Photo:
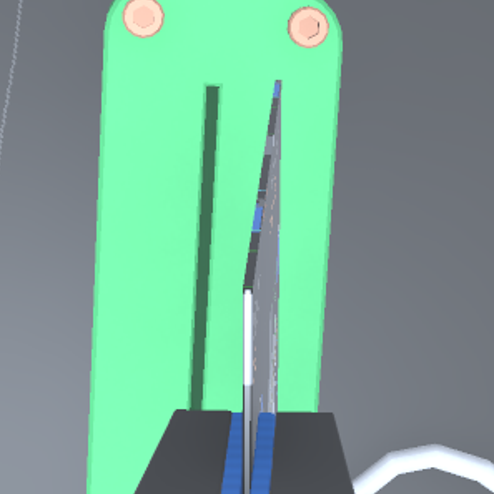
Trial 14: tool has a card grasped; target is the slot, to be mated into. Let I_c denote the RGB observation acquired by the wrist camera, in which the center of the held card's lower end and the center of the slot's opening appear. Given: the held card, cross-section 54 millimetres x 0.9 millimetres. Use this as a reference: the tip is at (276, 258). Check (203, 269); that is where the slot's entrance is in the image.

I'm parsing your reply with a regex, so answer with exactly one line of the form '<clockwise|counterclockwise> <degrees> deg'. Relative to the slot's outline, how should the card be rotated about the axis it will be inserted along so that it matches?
clockwise 3.2 deg
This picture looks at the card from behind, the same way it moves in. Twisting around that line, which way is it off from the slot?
Counterclockwise.
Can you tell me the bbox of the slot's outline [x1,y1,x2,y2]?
[188, 89, 219, 441]
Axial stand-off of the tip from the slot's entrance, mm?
Can't tell exactly from nearly end-on: about 0 to 22 mm. A look from the side would help.
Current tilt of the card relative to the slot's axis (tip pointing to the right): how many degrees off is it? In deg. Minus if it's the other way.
7.7
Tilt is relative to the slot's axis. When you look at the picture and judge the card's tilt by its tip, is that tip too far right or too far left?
The tip is too far right.
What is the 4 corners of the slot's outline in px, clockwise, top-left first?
(206, 89), (219, 90), (200, 441), (188, 440)
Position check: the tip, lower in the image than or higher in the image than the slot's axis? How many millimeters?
higher, 2.2 mm
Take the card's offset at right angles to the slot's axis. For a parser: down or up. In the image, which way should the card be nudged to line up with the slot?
down
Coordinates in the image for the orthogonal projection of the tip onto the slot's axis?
(204, 274)
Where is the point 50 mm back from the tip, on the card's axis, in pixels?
(262, 397)
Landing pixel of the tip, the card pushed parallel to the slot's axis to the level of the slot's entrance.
(273, 253)
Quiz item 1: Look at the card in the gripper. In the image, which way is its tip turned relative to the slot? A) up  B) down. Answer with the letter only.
A
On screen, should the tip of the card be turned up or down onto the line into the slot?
down
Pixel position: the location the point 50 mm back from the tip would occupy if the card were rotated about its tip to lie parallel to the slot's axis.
(319, 340)
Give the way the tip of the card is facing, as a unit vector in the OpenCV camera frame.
[0.00, -0.33, 0.94]
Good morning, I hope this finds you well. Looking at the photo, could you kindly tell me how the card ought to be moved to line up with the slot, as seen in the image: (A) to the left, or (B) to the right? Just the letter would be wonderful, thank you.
A
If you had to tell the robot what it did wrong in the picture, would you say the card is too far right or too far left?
I'd say it's too far right.
